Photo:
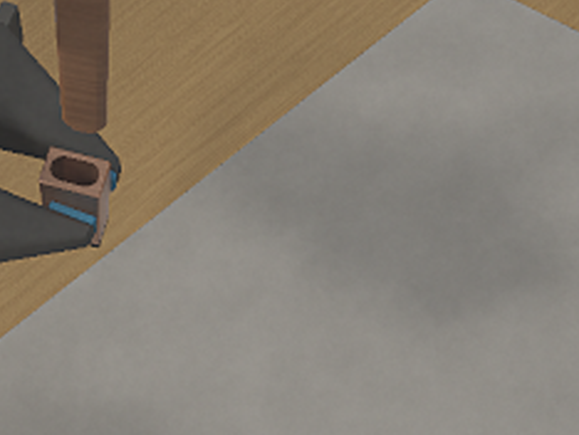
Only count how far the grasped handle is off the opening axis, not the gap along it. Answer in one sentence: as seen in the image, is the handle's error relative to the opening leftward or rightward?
Its error is rightward.
